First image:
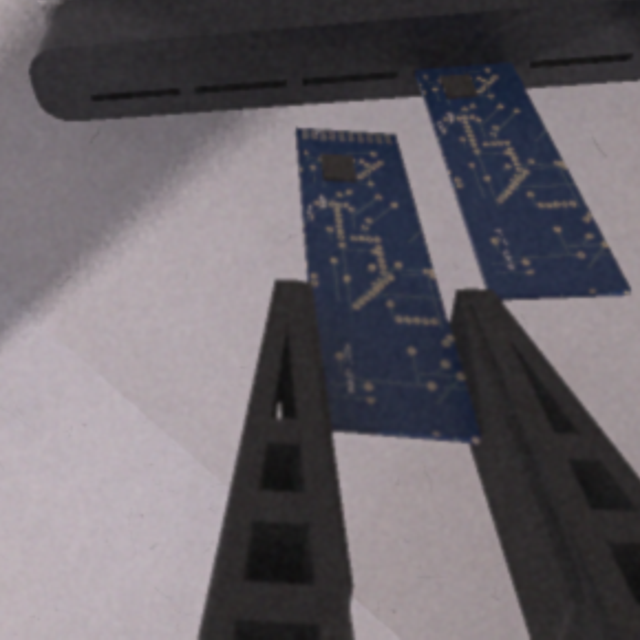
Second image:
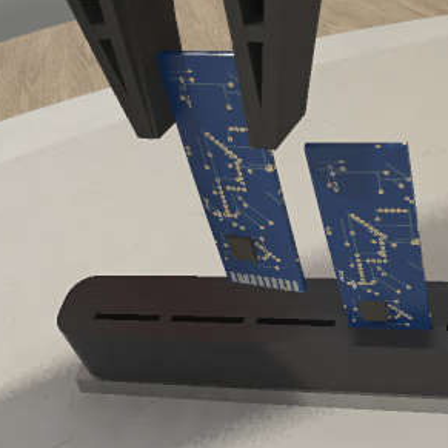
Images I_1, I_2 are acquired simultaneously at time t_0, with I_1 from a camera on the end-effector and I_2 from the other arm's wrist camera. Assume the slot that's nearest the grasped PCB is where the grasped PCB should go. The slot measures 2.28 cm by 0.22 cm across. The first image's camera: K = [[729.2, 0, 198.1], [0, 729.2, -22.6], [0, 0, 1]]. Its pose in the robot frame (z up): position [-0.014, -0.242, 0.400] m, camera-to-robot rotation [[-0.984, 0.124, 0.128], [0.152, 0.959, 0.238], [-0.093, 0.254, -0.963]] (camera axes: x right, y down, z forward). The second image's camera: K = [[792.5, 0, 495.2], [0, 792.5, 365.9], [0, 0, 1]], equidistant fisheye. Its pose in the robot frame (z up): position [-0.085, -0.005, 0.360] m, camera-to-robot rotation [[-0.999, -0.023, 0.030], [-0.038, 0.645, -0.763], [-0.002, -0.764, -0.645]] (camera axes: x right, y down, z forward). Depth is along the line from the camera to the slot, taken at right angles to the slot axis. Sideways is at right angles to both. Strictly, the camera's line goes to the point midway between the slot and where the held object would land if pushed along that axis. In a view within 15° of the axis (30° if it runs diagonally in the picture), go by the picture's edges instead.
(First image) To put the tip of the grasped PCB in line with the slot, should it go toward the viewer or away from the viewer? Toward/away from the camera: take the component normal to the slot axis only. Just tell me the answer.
Toward
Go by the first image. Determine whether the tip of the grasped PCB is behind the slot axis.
Yes
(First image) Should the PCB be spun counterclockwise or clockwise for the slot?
Counterclockwise
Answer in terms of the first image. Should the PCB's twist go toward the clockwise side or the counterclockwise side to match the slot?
counterclockwise
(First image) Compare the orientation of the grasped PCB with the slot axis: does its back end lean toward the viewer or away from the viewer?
Toward
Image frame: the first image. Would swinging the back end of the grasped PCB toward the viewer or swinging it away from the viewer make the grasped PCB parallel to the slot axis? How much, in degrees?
4° away
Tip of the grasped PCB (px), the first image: (345, 132)
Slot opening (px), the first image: (350, 78)
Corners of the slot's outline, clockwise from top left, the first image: (302, 78), (398, 71), (398, 78), (302, 85)
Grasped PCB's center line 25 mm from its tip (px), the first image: (359, 214)
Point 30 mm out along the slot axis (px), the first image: (367, 167)
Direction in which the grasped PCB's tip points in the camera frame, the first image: [0.07, -0.43, 0.90]
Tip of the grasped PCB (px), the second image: (267, 285)
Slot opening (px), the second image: (295, 322)
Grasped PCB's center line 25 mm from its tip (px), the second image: (244, 210)
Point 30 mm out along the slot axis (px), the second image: (269, 246)
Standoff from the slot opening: 17 mm
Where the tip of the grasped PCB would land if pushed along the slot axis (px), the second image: (282, 326)
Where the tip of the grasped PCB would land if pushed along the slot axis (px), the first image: (336, 85)
